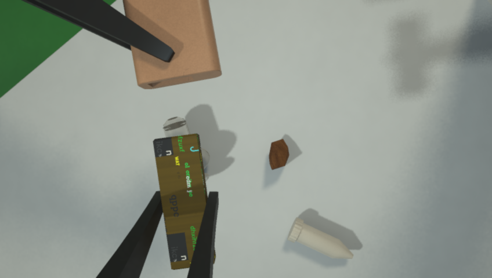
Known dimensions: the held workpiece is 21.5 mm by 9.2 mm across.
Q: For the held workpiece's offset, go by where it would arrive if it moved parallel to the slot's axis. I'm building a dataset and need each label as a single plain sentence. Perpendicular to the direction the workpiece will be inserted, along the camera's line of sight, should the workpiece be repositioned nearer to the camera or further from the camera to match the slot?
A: It should be repositioned further from the camera.
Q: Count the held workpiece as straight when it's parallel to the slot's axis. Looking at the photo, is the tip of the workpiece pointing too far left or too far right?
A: It's pointing too far right.
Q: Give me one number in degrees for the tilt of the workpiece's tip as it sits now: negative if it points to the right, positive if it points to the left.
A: -2°
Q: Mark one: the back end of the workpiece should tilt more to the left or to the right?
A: right
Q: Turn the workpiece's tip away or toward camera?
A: away
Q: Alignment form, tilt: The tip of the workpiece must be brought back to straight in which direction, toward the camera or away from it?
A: The tip must be brought back 3° away from the camera.
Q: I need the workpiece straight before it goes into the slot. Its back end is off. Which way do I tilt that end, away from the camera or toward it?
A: Toward the camera.
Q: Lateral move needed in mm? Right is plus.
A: 2.3 mm
